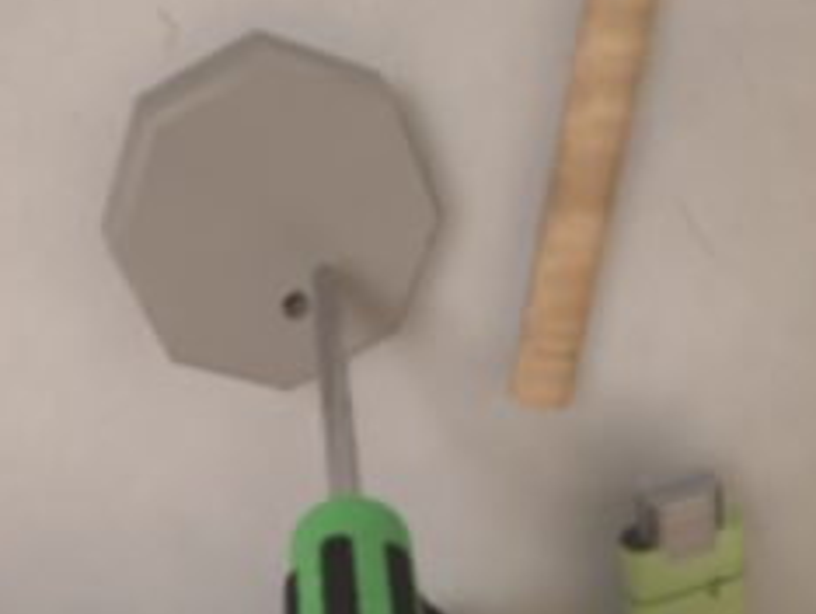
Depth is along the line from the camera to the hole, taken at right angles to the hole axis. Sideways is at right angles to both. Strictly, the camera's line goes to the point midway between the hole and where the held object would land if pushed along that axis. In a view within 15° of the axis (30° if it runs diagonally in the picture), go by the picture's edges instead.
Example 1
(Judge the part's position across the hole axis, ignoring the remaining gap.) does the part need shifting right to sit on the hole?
no
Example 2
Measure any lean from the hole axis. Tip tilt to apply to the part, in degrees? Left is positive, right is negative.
+10°
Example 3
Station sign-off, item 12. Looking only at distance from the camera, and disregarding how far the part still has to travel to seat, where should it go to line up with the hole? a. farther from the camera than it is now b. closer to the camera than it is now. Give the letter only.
a
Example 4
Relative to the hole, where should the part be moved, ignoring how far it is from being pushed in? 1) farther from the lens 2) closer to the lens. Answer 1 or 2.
1
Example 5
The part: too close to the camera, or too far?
Too close
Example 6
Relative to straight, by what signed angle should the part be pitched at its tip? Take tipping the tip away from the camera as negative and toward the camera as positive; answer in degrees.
+5°
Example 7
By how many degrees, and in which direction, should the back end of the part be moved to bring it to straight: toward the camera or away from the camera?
5°, away from the camera
